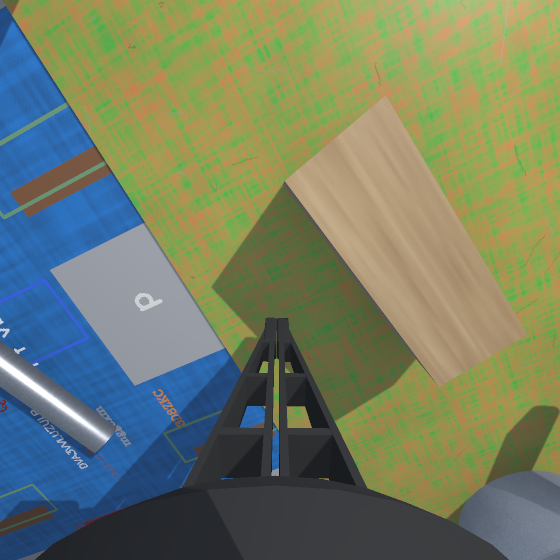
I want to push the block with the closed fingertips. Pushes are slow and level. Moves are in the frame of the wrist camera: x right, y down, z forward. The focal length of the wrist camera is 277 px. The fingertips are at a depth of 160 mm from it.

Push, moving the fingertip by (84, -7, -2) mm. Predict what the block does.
It slides, and turns counterclockwise by about 20° (seen from above).
